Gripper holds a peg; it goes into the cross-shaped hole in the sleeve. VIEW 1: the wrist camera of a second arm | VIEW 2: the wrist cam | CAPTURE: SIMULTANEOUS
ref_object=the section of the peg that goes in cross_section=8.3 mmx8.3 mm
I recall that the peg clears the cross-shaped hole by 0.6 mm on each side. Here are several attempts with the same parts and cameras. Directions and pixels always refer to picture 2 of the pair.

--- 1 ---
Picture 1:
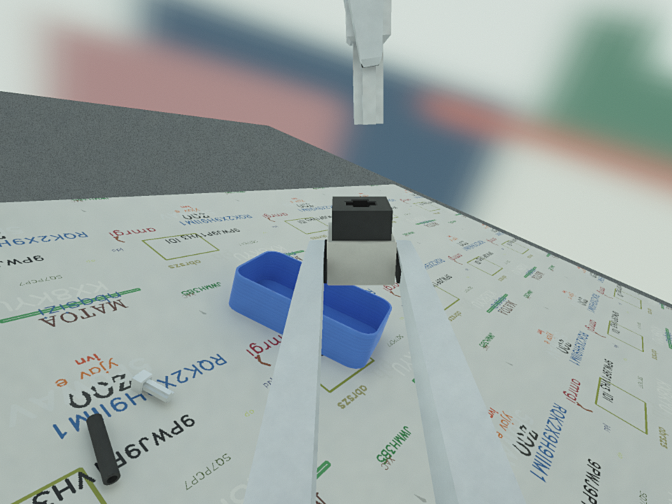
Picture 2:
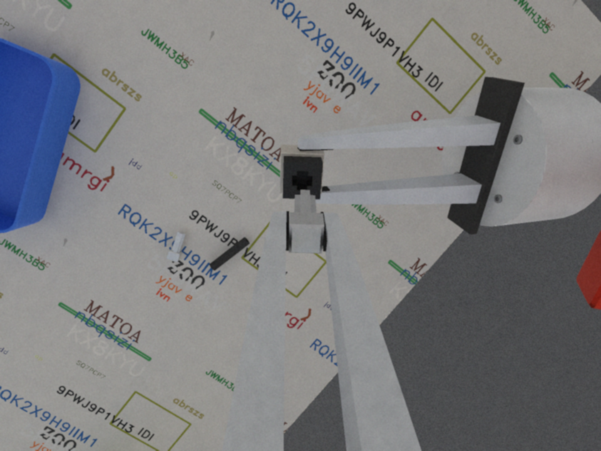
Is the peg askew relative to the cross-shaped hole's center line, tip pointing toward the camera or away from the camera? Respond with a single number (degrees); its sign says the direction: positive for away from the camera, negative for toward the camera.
-2
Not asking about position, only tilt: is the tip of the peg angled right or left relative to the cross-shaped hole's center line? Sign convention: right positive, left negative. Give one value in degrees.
2
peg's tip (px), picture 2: (304, 199)

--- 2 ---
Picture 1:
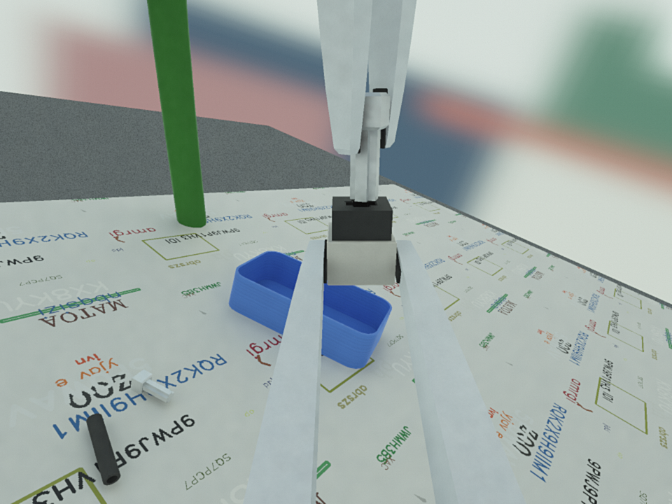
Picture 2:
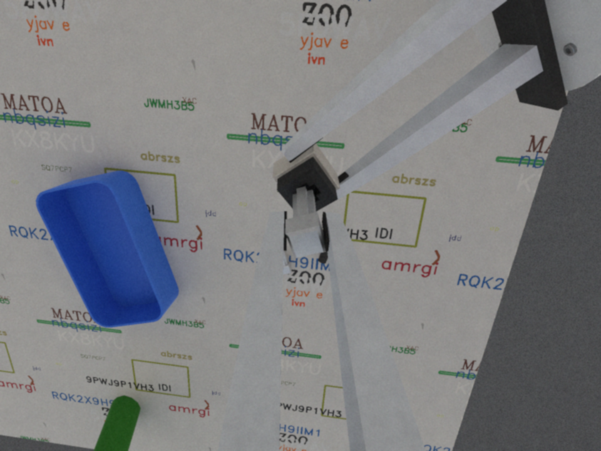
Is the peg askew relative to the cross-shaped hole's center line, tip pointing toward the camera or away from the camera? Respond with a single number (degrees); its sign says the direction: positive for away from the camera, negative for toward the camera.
0
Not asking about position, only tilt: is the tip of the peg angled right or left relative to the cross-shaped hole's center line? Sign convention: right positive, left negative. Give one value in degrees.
0
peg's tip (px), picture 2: (303, 195)

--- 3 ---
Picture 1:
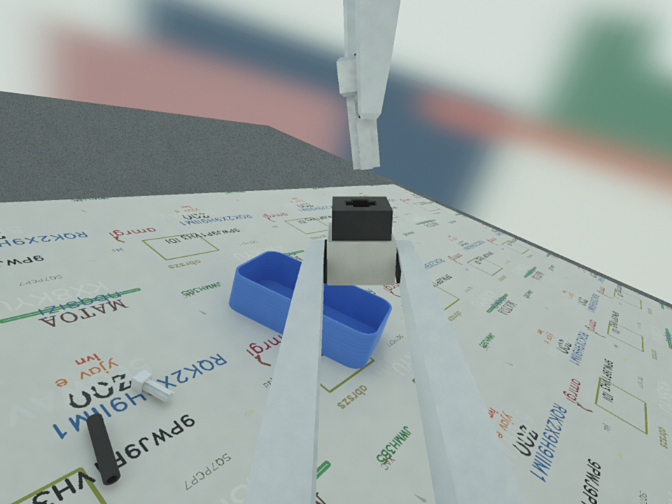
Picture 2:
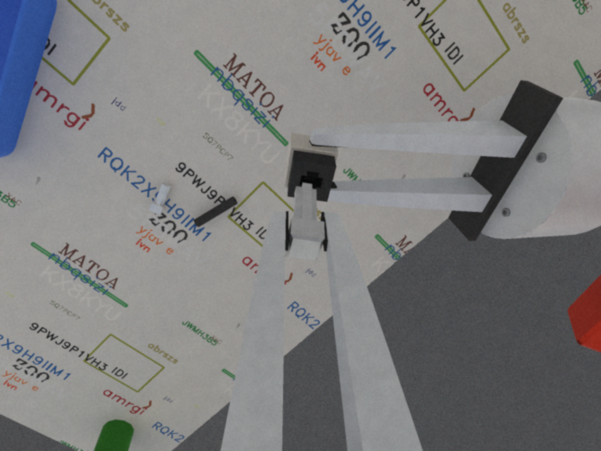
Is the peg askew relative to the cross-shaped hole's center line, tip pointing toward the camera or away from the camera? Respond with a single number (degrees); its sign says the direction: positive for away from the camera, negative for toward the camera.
-6
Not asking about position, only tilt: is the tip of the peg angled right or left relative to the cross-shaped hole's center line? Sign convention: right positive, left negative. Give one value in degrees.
2
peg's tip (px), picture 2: (305, 191)

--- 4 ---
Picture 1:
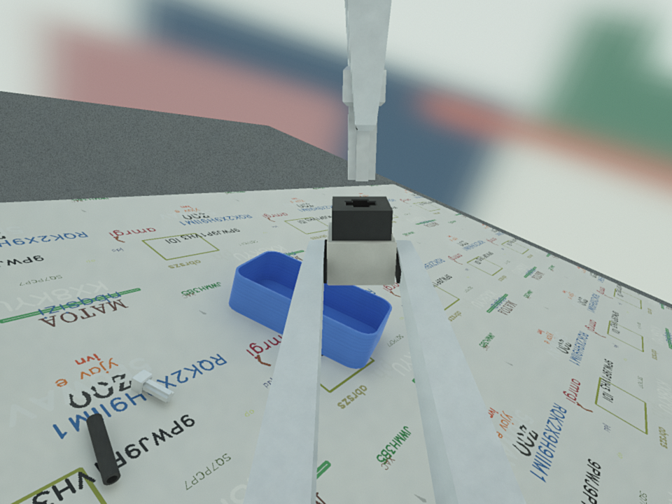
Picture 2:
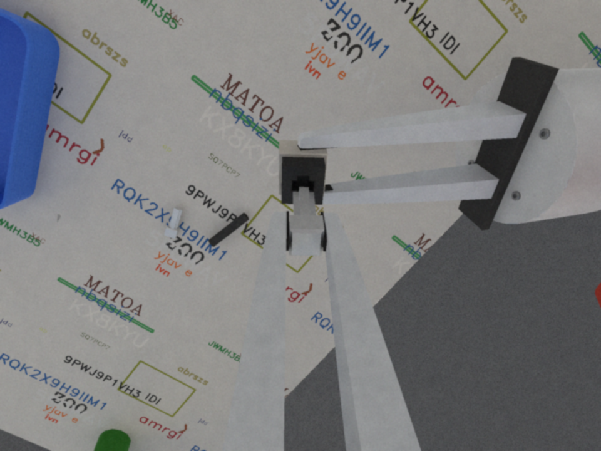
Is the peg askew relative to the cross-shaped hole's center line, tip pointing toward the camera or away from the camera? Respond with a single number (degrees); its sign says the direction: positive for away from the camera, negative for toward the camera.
0
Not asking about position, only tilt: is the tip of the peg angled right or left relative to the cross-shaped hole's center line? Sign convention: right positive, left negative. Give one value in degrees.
0
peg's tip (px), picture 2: (303, 195)

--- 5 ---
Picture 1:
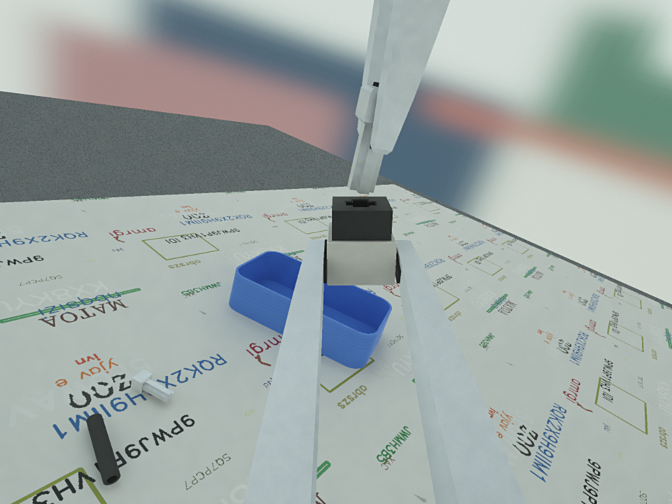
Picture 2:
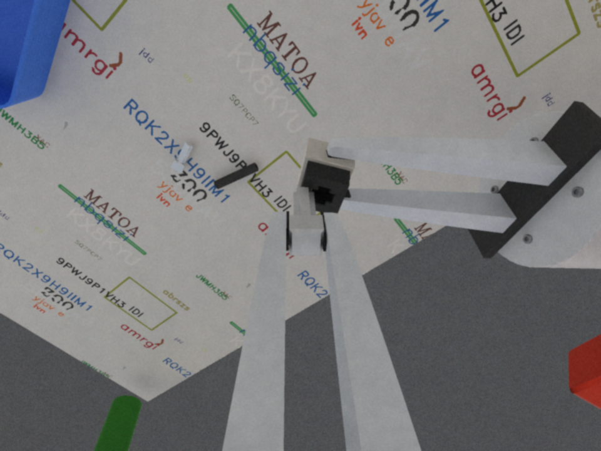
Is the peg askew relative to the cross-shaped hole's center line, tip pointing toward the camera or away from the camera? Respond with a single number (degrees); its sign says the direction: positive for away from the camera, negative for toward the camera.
11
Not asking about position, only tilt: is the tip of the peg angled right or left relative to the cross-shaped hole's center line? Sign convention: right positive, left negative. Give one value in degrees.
-7
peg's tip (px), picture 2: (303, 195)

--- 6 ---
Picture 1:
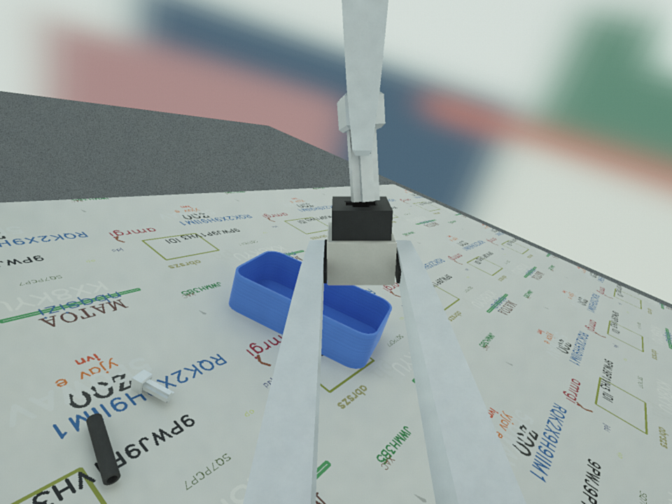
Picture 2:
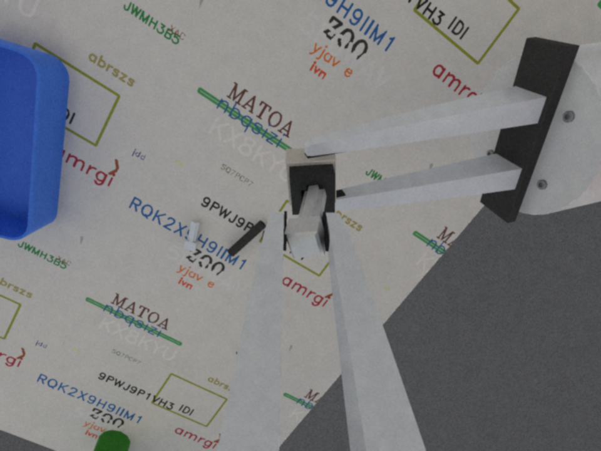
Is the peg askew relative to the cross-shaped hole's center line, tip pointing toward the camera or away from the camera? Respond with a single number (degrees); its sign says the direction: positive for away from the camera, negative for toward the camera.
-4
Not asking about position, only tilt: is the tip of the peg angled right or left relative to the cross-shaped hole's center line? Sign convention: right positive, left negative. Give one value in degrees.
11
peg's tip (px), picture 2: (315, 193)
